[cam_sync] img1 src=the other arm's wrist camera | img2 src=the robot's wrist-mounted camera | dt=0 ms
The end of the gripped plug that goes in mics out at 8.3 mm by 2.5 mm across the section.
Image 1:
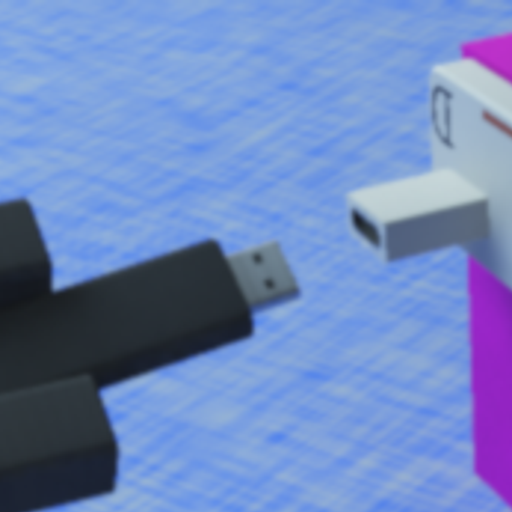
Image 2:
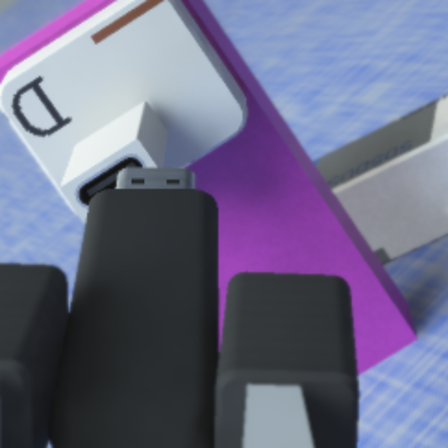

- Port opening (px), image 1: (365, 228)
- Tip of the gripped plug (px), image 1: (288, 268)
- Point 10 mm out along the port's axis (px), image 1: (294, 245)
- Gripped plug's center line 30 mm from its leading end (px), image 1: (54, 348)
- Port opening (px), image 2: (110, 181)
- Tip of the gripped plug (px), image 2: (156, 177)
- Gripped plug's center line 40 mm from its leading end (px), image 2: (134, 424)
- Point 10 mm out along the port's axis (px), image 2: (102, 214)
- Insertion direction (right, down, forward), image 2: [-0.02, -0.16, 0.99]
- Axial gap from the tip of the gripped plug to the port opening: 1.44 cm
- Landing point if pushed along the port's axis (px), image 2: (164, 133)
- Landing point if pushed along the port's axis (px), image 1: (394, 241)

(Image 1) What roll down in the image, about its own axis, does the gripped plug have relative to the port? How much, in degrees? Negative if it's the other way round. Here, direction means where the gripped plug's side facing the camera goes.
34

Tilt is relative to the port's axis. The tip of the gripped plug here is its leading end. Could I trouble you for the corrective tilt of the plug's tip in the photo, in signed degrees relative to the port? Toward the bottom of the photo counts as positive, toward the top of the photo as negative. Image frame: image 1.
+4°

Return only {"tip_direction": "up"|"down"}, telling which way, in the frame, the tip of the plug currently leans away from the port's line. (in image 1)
{"tip_direction": "up"}

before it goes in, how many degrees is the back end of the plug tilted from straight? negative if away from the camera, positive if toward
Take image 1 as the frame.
-6°

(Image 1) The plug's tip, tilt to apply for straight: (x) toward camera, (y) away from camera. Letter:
y

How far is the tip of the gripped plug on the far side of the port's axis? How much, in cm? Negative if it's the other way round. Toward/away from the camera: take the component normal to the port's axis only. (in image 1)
-0.84

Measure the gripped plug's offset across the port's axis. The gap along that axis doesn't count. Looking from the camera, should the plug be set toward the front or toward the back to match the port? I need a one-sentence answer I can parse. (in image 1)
It should be set toward the back.

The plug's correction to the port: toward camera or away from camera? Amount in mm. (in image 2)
Away from camera, 7.2 mm.

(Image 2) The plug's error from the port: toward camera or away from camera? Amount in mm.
Toward camera, 7.2 mm.
